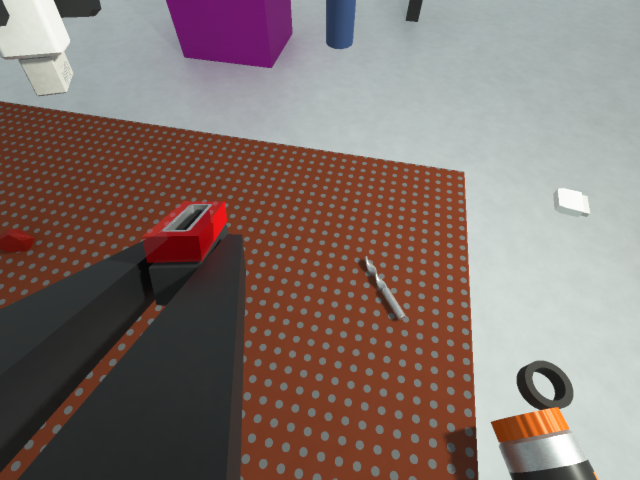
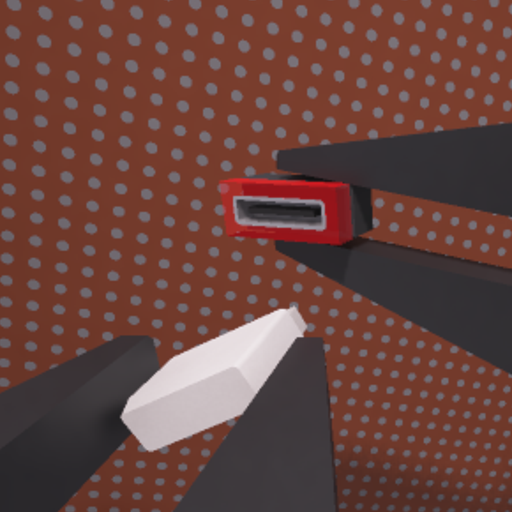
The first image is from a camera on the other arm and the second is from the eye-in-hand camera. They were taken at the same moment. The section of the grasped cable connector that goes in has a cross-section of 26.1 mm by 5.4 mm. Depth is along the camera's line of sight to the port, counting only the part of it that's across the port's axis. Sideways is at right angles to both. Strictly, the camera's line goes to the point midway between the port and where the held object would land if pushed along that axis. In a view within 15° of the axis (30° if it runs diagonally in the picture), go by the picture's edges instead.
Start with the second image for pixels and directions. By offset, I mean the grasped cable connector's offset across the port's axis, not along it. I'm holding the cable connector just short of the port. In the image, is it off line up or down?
down

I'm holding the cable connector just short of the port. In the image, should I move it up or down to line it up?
up

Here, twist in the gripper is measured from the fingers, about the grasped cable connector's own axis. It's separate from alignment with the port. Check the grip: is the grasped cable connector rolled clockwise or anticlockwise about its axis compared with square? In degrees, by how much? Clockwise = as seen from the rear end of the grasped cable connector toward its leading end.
25 degrees anticlockwise
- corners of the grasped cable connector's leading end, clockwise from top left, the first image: (50, 76), (73, 73), (67, 93), (37, 96)
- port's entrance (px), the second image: (278, 212)
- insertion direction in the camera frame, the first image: [0.00, 0.93, 0.38]

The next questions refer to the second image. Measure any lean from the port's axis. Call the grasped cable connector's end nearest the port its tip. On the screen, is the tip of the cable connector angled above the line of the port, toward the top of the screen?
Yes
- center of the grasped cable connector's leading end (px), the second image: (252, 338)
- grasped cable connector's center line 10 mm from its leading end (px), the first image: (34, 34)
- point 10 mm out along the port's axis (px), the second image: (257, 219)
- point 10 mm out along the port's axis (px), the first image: (185, 186)
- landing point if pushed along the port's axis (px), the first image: (98, 233)
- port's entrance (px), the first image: (189, 216)

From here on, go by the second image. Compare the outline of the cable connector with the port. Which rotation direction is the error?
Counterclockwise

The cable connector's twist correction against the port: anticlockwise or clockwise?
The twist correction is clockwise.
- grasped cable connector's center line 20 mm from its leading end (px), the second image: (215, 381)

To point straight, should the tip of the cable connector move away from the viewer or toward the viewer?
toward

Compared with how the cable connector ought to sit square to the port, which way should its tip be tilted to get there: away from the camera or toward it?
Toward it

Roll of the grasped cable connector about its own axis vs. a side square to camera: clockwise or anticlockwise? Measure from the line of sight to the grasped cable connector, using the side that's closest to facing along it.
clockwise

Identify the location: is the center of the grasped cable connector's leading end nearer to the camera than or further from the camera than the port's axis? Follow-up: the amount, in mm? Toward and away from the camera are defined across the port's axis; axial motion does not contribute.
5.3 mm nearer
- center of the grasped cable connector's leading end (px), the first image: (57, 83)
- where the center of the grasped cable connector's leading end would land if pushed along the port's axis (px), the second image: (333, 289)
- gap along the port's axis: 38.4 mm

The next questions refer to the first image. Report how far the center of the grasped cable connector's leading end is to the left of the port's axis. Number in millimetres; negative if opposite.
25.4

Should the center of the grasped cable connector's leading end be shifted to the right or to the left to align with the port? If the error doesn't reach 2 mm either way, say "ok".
right
